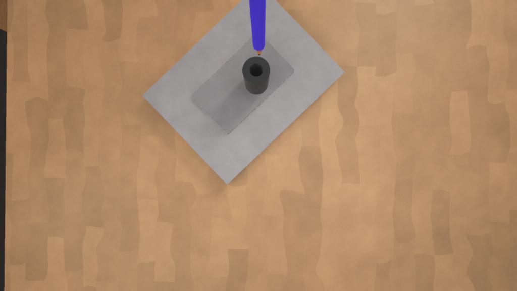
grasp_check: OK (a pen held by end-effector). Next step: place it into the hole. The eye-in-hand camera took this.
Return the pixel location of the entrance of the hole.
(256, 70)
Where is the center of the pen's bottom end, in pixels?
(259, 54)
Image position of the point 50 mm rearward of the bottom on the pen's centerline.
(257, 10)
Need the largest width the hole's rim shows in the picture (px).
13 px
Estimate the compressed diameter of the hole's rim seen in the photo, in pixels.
13 px
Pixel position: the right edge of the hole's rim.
(262, 69)
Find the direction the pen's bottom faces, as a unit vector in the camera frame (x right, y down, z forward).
[0.03, 0.07, 1.00]
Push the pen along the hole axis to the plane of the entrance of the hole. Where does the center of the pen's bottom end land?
(259, 70)
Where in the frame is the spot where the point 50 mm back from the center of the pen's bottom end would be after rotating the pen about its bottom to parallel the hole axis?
(259, 16)
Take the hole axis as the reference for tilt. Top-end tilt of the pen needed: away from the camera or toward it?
The top end needs tilting 4° toward the camera.
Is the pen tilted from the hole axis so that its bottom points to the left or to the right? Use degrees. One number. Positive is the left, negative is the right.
-1
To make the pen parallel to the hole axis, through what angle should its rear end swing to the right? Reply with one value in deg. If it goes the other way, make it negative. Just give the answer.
1
